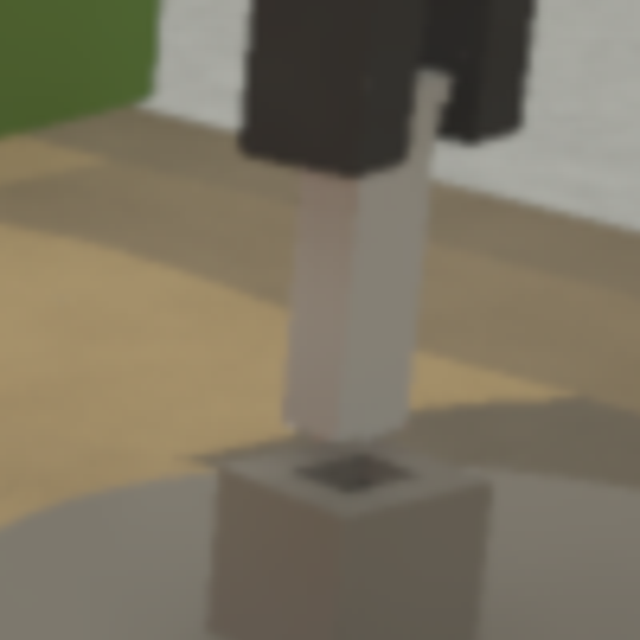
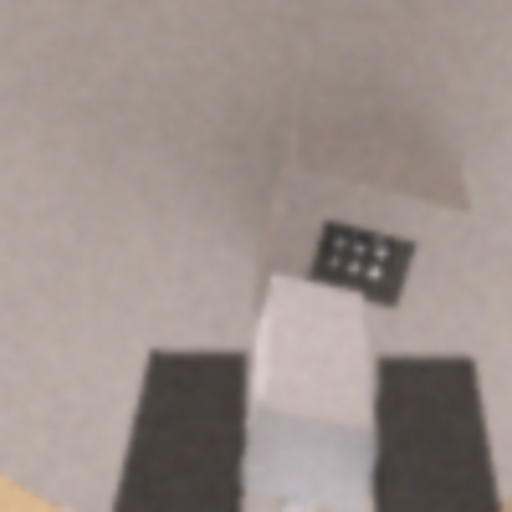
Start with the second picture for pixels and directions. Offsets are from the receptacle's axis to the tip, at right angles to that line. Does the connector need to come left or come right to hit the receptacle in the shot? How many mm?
Right, 5.0 mm

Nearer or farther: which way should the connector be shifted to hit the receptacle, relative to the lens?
Nearer

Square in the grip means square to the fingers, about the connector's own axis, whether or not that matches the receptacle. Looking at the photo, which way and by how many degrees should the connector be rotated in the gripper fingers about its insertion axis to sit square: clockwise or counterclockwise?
counterclockwise, 12°

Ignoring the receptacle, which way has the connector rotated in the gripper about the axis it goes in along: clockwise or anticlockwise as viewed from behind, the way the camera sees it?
clockwise
